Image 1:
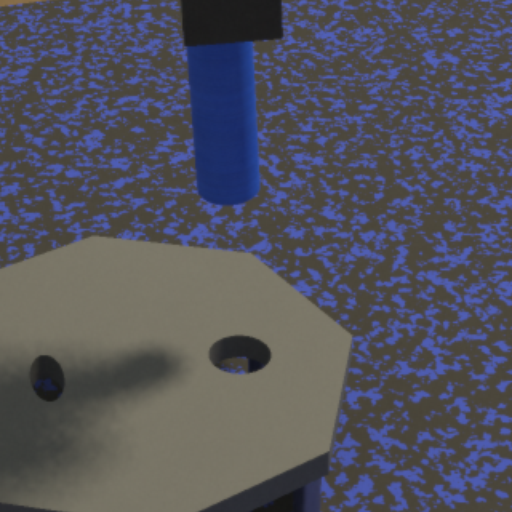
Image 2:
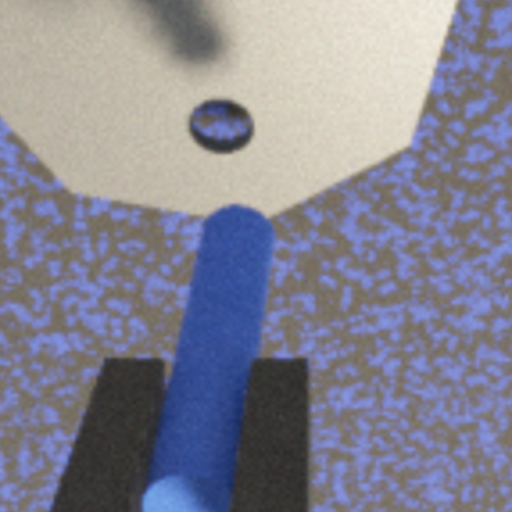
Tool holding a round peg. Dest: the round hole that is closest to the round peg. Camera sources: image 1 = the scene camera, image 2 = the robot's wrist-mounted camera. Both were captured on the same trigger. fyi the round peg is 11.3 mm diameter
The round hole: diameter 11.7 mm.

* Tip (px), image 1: (228, 186)
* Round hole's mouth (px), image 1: (239, 354)
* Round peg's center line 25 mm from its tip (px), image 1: (221, 67)
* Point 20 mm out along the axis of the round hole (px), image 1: (240, 264)
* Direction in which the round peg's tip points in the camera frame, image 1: [0.07, 0.85, 0.52]
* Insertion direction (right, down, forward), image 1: [0.02, 0.89, 0.46]
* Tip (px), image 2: (238, 235)
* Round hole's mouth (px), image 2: (221, 126)
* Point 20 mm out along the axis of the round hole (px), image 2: (217, 192)
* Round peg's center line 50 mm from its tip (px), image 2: (199, 456)
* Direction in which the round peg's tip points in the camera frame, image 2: [-0.03, -0.61, 0.79]
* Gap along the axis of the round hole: 34 mm
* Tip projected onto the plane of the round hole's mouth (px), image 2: (242, 117)
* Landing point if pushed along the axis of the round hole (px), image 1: (228, 342)

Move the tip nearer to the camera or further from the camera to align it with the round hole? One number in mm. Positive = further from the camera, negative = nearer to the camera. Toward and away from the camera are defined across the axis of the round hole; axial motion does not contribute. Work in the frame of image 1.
-4

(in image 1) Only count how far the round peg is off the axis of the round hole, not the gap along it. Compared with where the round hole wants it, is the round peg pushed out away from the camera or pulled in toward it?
Pushed out

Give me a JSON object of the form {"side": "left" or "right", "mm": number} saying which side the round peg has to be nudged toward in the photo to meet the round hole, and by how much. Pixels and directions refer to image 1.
{"side": "right", "mm": 2}

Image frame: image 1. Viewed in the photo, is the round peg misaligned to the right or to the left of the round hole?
Left

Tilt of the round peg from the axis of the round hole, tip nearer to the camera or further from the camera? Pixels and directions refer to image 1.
Further

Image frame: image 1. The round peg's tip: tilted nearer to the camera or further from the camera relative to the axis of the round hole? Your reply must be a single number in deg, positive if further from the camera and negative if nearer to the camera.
4
